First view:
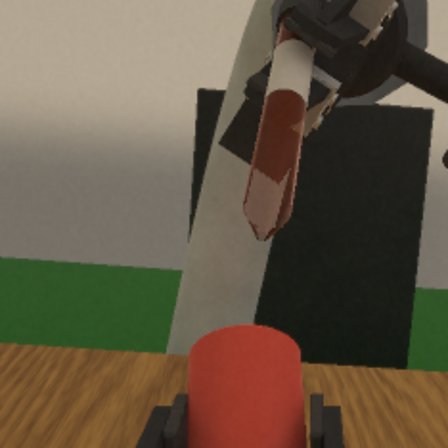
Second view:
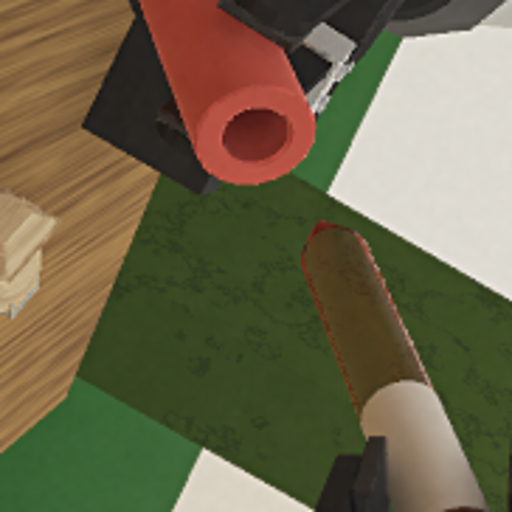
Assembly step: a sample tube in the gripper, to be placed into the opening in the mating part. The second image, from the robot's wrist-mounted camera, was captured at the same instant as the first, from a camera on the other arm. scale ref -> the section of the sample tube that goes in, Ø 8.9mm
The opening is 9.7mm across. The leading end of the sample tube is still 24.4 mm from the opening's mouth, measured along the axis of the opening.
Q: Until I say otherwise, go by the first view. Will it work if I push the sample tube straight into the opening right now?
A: No. Tilt the sample tube's rear end 8° to the left and 10° nearer to the camera, pivoting on its tip. Move the sample tube 4 mm to the left and 1 mm further from the camera. Then push it straight in.
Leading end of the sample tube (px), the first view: (262, 236)
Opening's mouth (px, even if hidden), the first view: (244, 356)
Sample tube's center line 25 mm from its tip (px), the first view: (276, 156)
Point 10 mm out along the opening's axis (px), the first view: (243, 306)
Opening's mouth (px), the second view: (256, 137)
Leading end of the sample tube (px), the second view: (322, 227)
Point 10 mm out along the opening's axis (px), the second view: (274, 180)
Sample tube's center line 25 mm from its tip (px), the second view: (364, 326)
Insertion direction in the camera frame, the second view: [-0.40, -0.69, 0.61]
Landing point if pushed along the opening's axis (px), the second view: (275, 119)
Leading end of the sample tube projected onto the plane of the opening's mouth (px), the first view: (268, 351)

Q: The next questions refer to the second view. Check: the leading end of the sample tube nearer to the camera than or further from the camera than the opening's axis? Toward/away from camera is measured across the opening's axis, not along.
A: Nearer

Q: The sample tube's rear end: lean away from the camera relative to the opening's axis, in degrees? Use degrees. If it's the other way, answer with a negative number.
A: -13

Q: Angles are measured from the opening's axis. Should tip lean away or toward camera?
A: toward
